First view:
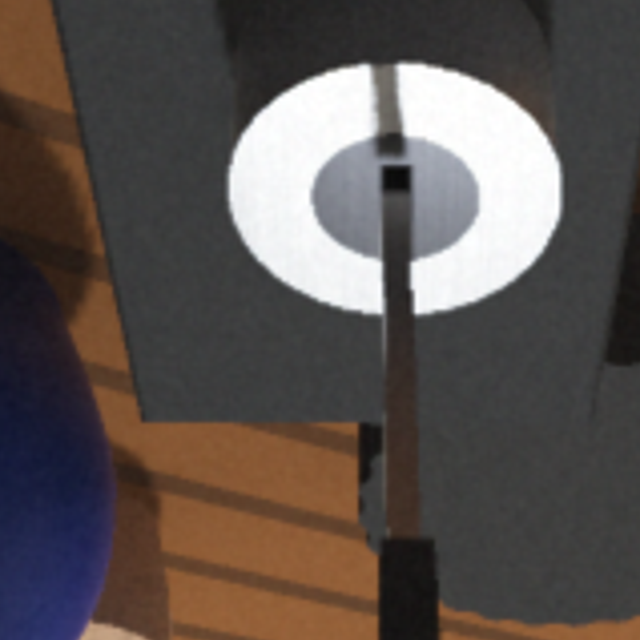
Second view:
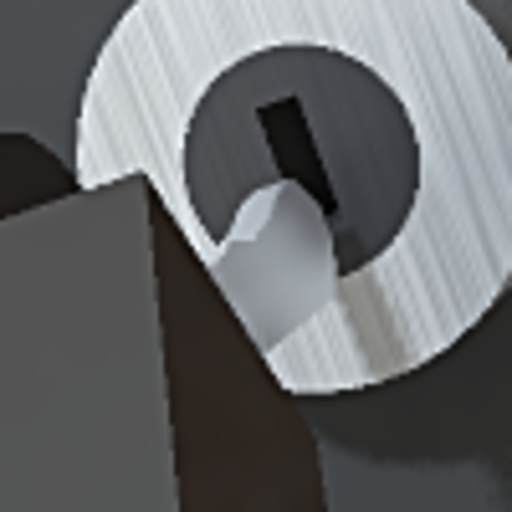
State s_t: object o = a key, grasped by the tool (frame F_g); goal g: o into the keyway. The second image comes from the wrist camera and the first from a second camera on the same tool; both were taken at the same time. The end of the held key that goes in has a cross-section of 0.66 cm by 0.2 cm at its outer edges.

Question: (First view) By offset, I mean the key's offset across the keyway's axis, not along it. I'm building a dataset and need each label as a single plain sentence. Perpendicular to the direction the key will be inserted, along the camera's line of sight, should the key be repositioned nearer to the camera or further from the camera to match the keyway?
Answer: It should be repositioned further from the camera.
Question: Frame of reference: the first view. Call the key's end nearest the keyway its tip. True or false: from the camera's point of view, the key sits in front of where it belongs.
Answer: True
